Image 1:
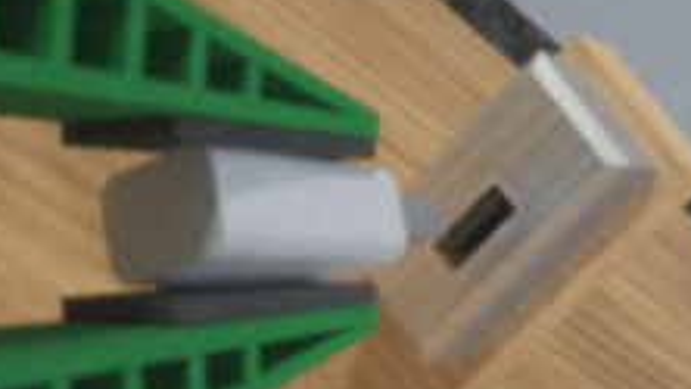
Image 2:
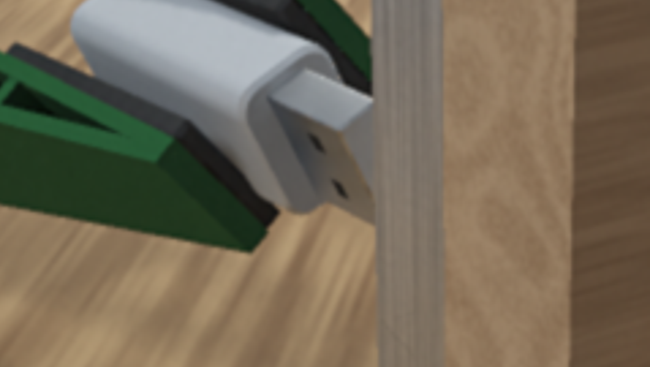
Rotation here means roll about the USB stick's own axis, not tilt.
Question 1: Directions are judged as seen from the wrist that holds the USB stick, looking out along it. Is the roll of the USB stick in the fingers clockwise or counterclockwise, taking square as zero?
counterclockwise

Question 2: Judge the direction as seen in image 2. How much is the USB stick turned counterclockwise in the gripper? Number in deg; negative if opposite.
-15

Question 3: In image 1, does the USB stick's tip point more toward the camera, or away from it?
away
